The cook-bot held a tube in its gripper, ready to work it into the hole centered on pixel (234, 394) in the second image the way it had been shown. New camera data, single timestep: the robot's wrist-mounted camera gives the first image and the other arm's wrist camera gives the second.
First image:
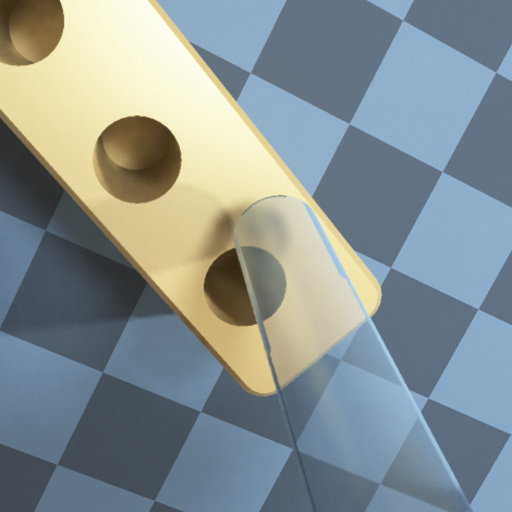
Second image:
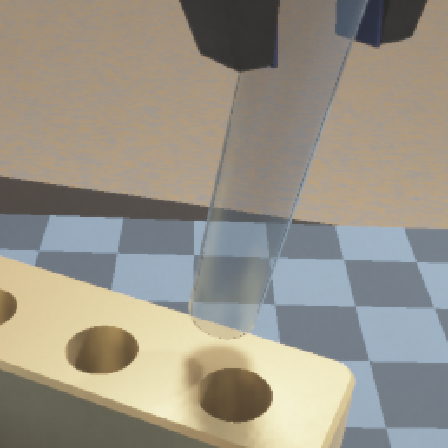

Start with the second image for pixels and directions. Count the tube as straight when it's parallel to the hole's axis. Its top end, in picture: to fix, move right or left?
left
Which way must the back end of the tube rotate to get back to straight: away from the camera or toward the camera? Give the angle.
Away from the camera, 13°
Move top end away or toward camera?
away
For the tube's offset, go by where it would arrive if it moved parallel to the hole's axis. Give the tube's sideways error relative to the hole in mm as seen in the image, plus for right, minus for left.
-4.1 mm
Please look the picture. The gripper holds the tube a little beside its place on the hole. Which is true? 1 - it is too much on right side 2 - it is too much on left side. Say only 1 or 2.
2
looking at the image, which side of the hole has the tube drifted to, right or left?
left
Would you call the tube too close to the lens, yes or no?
No
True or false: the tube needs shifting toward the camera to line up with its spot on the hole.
True
